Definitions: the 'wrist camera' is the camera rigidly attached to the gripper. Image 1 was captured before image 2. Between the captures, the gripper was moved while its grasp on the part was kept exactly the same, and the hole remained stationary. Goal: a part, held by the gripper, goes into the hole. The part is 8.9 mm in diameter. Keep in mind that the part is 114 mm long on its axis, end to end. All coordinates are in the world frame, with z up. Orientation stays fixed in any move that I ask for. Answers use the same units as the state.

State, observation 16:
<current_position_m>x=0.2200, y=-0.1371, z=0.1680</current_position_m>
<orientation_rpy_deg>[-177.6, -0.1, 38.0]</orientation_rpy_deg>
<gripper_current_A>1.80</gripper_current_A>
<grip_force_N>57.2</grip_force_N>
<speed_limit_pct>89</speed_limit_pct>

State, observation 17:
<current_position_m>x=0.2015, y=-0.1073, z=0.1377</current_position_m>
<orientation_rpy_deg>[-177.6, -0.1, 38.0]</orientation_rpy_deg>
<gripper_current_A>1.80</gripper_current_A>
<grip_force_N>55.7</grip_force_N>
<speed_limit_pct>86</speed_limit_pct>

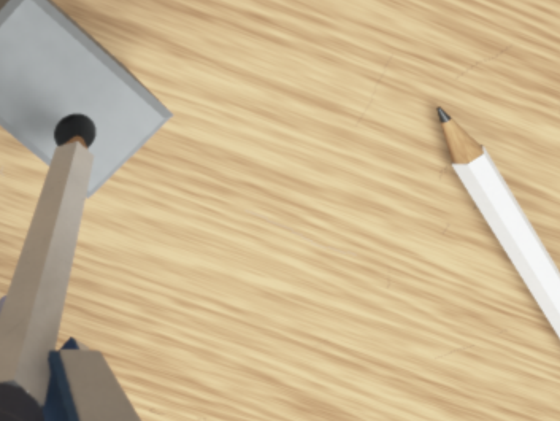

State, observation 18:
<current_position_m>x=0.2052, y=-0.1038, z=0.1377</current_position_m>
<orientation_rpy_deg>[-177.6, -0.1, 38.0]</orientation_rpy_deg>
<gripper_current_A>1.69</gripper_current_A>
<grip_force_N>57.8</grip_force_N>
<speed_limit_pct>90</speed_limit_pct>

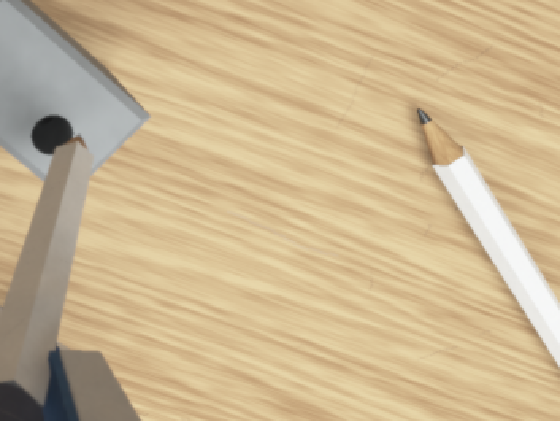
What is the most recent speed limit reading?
90%
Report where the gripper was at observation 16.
x=0.2200, y=-0.1371, z=0.1680
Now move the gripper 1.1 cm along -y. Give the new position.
x=0.2052, y=-0.1148, z=0.1377
